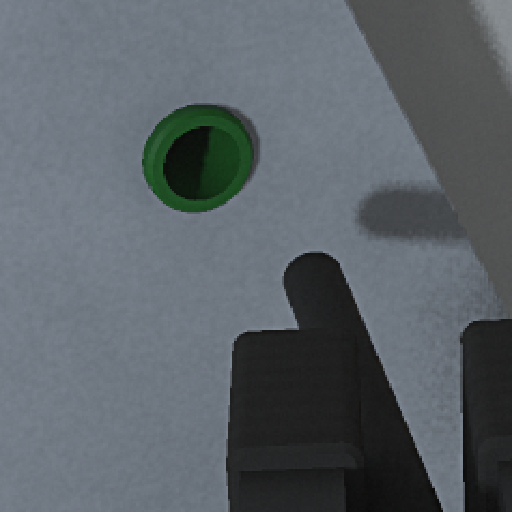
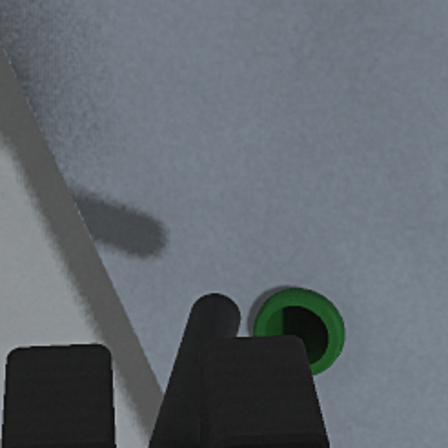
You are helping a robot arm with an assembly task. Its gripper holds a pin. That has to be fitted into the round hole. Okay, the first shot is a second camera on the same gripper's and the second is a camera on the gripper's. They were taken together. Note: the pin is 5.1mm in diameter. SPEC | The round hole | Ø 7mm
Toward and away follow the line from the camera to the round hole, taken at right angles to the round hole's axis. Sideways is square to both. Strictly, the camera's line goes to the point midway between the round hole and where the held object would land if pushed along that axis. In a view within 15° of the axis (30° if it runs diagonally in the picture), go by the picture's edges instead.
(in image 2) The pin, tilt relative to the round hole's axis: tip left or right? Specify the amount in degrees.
Left, 10 degrees
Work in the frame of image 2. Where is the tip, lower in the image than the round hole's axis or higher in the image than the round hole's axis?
Higher
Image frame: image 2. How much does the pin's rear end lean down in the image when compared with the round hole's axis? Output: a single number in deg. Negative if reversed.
0
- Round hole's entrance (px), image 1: (202, 163)
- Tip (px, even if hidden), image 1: (311, 275)
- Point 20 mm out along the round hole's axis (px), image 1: (280, 262)
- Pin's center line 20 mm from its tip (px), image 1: (357, 393)
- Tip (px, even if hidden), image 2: (216, 314)
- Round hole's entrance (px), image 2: (296, 336)
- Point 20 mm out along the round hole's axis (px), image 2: (246, 411)
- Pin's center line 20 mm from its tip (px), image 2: (193, 397)
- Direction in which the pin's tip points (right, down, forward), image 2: [0.17, -0.45, 0.88]
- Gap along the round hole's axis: 11.7 mm
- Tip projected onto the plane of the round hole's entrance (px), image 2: (247, 275)
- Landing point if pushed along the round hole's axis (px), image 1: (265, 218)
